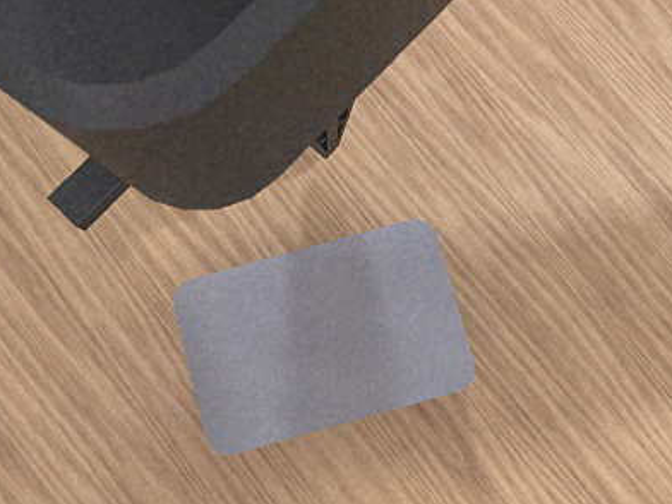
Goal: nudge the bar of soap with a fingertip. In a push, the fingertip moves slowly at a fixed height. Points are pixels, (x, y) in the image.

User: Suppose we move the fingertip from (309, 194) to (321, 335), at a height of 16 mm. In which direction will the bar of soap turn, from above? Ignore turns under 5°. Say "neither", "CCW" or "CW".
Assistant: neither
